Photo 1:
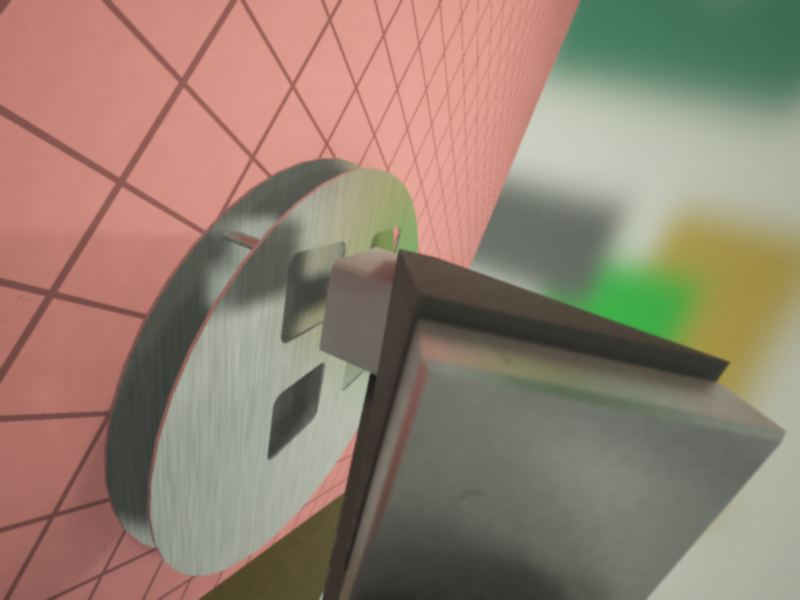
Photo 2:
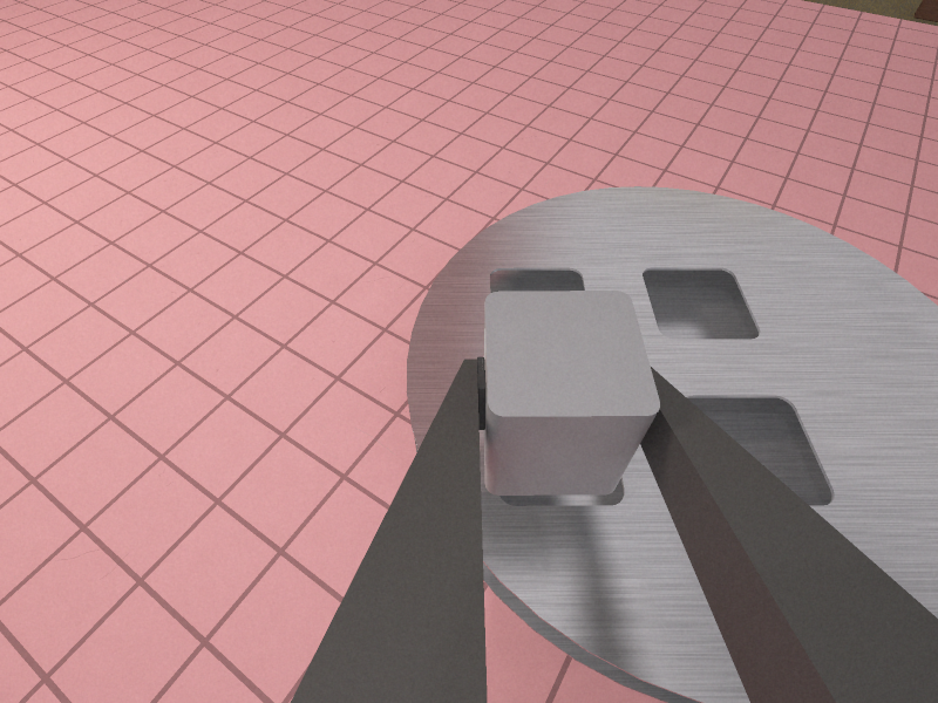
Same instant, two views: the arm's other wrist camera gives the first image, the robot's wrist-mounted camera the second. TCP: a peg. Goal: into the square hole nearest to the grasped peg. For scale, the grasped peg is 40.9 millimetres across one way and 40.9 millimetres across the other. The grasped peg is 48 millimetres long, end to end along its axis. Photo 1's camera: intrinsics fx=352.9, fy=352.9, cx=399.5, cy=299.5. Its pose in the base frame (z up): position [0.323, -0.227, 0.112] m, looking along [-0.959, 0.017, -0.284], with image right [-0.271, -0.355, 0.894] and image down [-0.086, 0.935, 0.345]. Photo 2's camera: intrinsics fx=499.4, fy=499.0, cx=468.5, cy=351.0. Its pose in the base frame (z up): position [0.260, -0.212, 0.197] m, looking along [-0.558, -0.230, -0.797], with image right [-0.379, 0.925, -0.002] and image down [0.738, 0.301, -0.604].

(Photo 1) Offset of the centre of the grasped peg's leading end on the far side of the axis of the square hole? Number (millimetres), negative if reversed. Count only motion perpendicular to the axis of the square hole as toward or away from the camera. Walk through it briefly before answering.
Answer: Photo 1: leading end at [350, 296], square hole at [315, 290]
Photo 2: leading end at [545, 436], square hole at [556, 446]
Let g be the gap along the axis, d the offset away from photo 1's camera, and s the offset downward in photo 1
s ≈ -3.5 mm
In photo 1 it looks 15.0 mm out along the axis: 0.87 g + 0.49 d + 0.01 s = 15.0
In photo 2 it looks 2.2 mm out along the axis: 0.47 g + 0.88 d - 0.09 s = 2.2
Solving: g = 23.0 mm, d = -10.1 mm
Answer: -10.1
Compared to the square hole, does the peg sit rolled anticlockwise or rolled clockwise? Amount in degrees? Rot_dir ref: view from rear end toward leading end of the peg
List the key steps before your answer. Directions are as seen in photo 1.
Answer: Across its leading end, its midline runs from [343, 335] to [358, 252]
Matched to the square hole, that would run from [343, 335] to [358, 252]
So it's rolled about 0°
Answer: 0°
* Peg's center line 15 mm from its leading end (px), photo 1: [380, 307]
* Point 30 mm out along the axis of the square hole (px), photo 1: [368, 311]
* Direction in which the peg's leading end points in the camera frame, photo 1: [-0.90, -0.33, 0.28]
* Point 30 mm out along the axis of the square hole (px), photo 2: [568, 406]
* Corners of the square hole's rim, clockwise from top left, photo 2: [494, 396], [606, 395], [627, 505], [498, 505]
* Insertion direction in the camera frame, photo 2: [0.00, 0.60, 0.80]
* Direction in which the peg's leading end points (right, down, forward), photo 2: [0.01, 0.61, 0.79]
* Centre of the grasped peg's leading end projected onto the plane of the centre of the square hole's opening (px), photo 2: [537, 465]
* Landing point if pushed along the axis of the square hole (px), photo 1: [308, 279]
